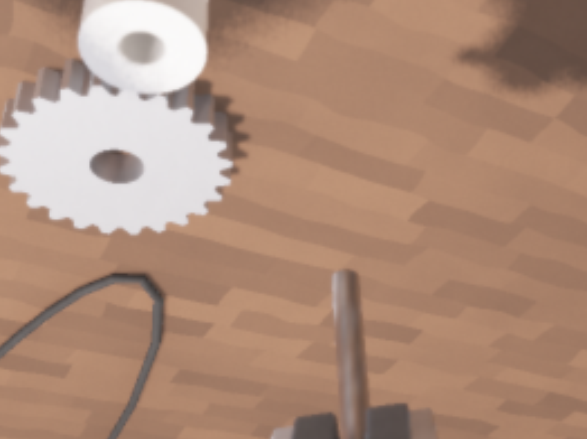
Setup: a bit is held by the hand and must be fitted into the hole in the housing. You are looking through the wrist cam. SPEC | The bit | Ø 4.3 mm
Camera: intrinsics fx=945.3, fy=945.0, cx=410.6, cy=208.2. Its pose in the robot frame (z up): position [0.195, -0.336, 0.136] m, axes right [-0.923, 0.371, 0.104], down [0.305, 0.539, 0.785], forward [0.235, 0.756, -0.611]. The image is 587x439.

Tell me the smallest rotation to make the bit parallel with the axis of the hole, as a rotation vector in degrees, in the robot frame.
[0, 0, 0]
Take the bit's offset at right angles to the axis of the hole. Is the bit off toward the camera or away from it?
away
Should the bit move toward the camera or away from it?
toward
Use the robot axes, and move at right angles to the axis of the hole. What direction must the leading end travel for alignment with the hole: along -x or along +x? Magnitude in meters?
+x, 0.0075 m
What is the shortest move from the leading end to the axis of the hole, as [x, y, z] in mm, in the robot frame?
[7.5, -43.9, 0.0]
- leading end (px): (345, 275)
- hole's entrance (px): (142, 49)
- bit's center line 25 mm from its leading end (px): (356, 424)
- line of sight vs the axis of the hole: 42.8°
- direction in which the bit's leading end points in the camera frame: [-0.10, -0.78, 0.61]
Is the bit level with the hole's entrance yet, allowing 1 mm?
no
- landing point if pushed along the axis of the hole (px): (340, 213)
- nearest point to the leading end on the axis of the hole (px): (136, 117)
